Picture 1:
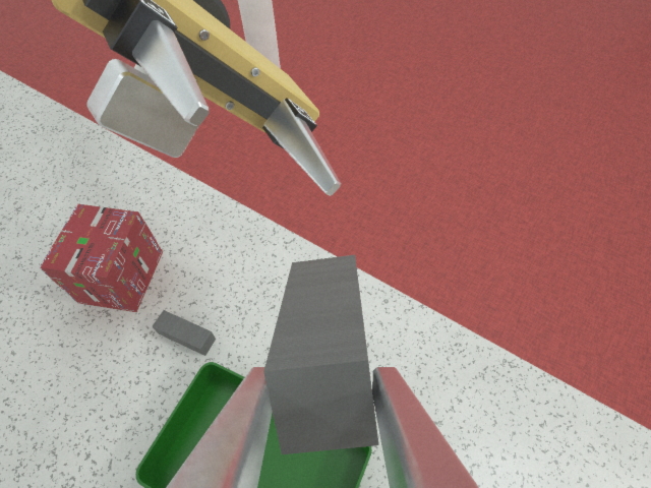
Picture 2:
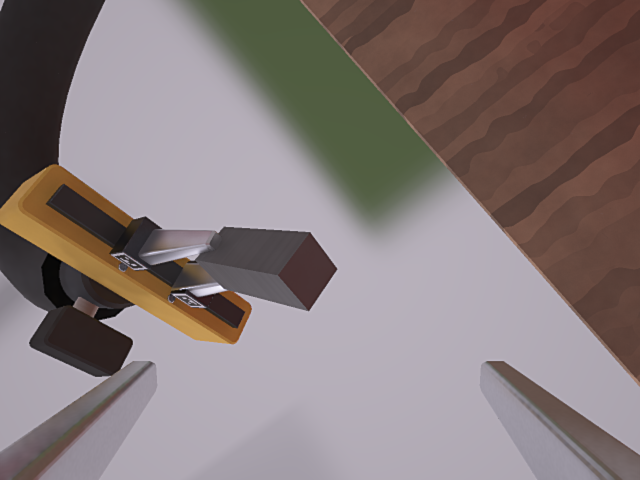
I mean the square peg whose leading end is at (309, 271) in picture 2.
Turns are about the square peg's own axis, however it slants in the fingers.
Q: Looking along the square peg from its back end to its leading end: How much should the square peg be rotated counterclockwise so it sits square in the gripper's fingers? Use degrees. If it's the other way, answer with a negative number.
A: -8
